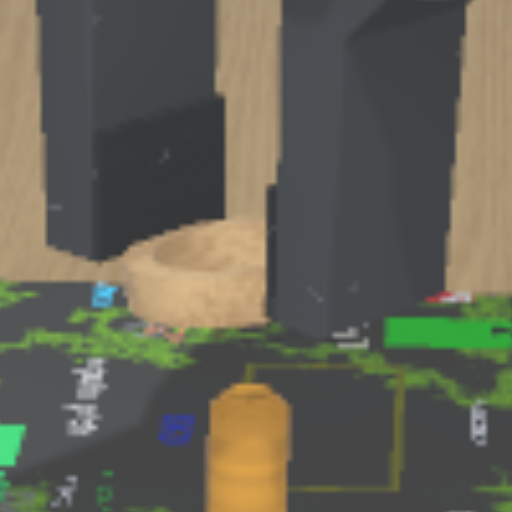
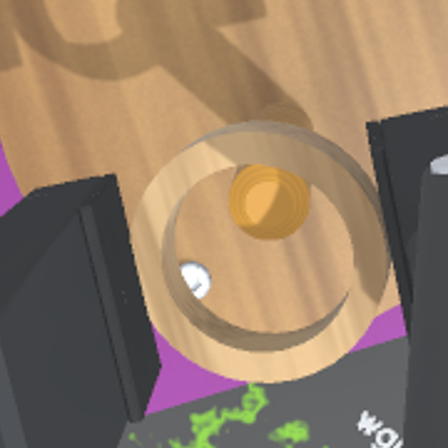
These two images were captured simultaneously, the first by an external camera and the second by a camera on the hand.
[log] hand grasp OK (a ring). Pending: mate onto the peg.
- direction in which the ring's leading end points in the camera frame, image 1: [0.08, 0.97, 0.23]
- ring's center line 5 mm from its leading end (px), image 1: [237, 254]
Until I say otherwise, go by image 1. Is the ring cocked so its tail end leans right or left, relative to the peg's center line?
left
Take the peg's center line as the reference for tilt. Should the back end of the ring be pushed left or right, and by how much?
Right, 6°
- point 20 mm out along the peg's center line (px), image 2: [260, 247]
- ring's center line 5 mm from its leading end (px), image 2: [258, 257]
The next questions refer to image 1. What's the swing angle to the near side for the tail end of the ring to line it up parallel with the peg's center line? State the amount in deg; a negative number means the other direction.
5
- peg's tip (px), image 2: [268, 204]
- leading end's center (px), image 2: [266, 243]
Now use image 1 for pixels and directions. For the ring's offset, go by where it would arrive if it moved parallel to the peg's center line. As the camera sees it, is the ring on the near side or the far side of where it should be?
the near side
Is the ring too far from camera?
No
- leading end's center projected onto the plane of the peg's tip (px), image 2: [271, 217]
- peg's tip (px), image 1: [249, 392]
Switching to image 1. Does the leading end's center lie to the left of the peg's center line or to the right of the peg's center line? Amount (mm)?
left, 1.0 mm
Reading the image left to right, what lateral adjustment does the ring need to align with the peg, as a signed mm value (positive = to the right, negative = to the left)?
+1.0 mm
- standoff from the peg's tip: 12.5 mm
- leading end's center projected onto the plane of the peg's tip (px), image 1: [240, 395]
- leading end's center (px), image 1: [241, 296]
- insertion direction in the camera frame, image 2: [0.00, -0.21, 0.98]
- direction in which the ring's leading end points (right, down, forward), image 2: [0.14, -0.24, 0.96]
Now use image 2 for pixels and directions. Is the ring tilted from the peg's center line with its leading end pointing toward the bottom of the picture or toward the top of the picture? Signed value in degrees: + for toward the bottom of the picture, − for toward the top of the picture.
-2
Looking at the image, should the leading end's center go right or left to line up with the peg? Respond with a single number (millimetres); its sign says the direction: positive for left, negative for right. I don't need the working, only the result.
0.3
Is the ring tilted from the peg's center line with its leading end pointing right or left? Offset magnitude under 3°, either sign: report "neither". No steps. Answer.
right
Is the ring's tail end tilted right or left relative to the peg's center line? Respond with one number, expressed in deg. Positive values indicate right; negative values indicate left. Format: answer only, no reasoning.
-8
